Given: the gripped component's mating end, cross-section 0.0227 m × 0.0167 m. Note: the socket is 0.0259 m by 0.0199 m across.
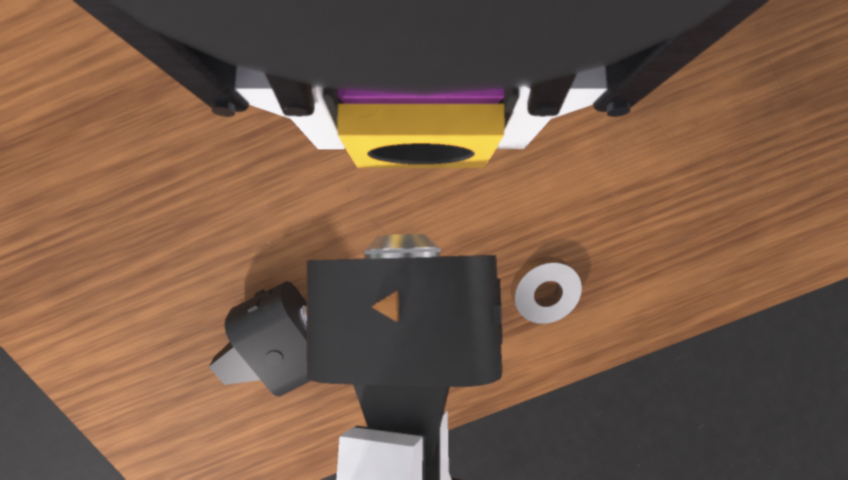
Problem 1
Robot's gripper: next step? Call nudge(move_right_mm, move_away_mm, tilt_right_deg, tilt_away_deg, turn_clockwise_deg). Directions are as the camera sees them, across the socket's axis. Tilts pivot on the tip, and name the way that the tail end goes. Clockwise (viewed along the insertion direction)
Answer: nudge(5.3, -18.9, -2, -2, 11)
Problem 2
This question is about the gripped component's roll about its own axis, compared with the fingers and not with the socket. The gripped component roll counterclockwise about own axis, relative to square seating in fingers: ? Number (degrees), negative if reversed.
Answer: -7.5
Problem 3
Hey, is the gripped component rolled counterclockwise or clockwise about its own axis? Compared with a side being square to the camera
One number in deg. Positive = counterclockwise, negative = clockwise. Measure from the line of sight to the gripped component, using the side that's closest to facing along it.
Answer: 13.4
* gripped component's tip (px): [401, 235]
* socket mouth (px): [420, 154]
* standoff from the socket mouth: 19.2 mm
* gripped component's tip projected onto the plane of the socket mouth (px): [401, 170]
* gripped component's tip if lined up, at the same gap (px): [420, 229]
